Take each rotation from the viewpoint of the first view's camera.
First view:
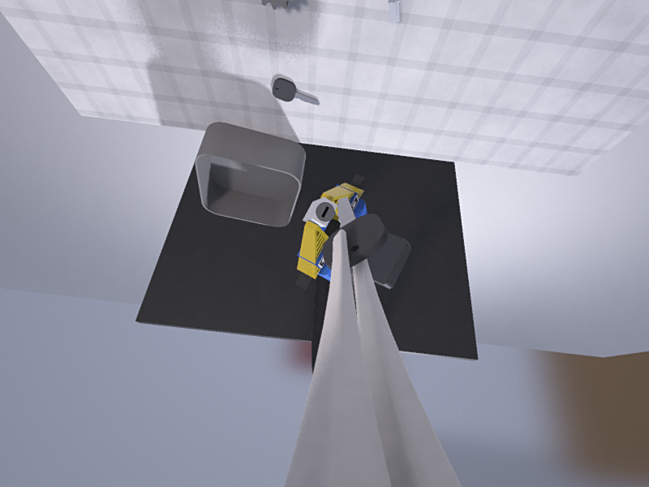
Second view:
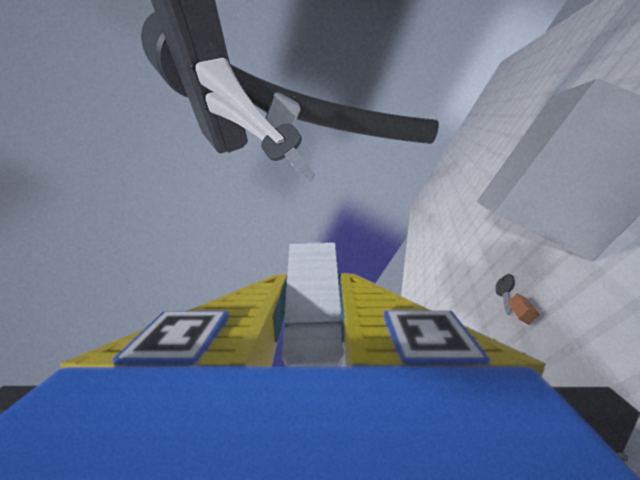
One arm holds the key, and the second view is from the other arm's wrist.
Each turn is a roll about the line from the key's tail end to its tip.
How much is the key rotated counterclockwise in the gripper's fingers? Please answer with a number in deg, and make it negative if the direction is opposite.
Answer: -24
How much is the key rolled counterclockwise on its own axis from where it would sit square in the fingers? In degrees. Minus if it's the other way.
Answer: -24
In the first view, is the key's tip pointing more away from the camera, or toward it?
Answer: Away
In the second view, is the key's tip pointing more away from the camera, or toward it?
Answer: Toward
